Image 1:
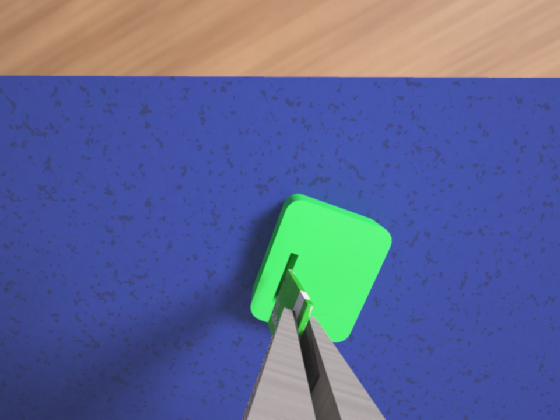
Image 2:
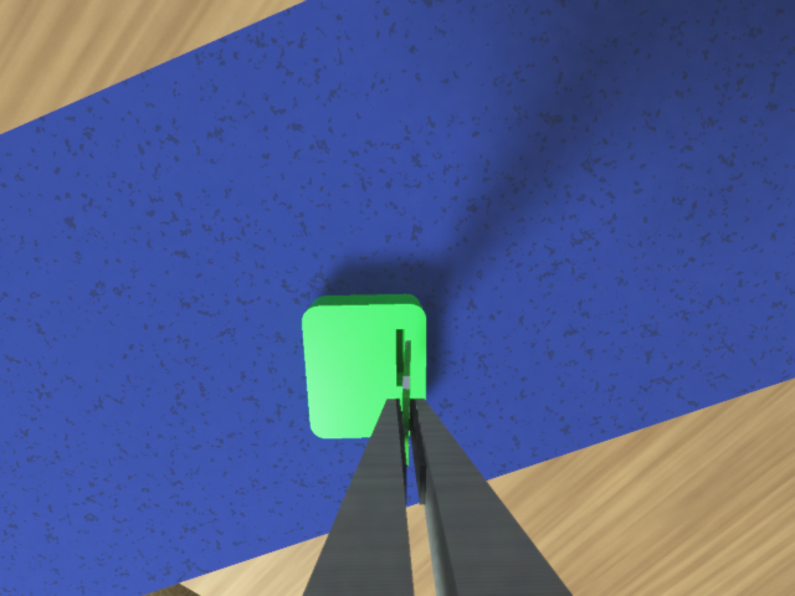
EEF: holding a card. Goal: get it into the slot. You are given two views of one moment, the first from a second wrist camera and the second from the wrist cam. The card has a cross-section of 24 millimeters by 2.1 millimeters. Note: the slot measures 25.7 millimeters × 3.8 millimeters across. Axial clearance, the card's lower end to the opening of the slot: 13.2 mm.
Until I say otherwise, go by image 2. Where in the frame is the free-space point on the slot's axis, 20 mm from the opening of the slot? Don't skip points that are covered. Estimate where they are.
(403, 383)
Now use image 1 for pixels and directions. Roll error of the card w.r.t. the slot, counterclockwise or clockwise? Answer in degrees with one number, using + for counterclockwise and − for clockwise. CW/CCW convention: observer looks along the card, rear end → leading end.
-0.8
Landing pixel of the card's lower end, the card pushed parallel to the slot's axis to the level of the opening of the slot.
(279, 281)
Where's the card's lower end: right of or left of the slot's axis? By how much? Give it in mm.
left, 2.7 mm
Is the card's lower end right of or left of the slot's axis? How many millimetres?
left, 2.7 mm
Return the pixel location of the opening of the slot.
(284, 279)
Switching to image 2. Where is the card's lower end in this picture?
(407, 368)
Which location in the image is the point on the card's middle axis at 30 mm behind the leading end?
(405, 428)
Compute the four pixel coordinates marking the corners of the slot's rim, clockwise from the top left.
(395, 329), (404, 328), (405, 386), (396, 386)
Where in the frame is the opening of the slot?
(400, 358)
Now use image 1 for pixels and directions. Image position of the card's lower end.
(279, 296)
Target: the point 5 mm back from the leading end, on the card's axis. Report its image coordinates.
(282, 301)
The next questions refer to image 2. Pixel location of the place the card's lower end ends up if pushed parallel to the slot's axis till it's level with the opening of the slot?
(405, 353)
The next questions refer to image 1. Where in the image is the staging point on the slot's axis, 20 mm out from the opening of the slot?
(287, 301)
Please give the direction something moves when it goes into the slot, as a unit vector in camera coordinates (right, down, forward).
[-0.02, -0.23, 0.97]
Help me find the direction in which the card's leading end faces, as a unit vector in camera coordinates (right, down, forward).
[-0.16, -0.15, 0.98]
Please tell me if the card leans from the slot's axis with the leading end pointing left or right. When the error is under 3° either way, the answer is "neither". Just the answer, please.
left
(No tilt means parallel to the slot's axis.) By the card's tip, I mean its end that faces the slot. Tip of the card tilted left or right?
Left
